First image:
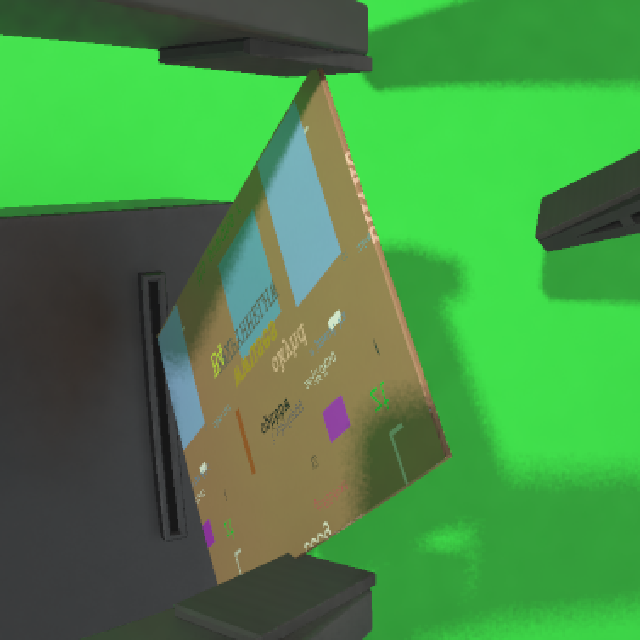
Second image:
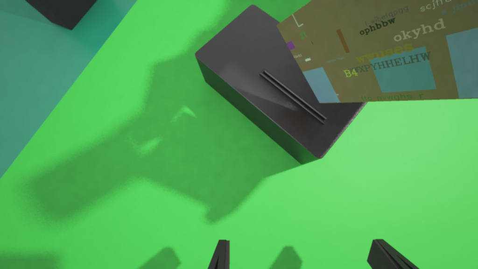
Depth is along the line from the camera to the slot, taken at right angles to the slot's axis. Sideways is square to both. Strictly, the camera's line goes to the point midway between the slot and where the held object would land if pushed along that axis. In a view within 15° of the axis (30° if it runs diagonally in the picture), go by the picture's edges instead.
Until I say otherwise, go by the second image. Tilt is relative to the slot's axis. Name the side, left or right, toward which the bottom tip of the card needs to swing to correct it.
right
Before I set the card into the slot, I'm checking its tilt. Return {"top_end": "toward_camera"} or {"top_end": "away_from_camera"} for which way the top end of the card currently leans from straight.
{"top_end": "toward_camera"}
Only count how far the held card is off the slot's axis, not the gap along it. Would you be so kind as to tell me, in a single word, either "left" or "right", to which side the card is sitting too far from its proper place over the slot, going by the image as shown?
left
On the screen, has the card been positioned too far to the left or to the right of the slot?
It has been positioned too far to the left.
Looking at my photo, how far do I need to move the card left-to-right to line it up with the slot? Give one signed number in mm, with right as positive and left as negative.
+3.7 mm
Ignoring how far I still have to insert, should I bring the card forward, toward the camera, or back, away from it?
I should bring it forward.
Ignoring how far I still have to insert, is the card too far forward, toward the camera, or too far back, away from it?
It's too far back.
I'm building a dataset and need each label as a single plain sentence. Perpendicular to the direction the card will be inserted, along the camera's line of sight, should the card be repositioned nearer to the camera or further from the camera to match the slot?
It should be repositioned nearer to the camera.
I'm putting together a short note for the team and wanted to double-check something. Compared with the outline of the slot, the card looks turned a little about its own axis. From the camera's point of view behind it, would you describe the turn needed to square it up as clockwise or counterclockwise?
Counterclockwise
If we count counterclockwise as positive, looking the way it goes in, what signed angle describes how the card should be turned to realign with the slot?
3°
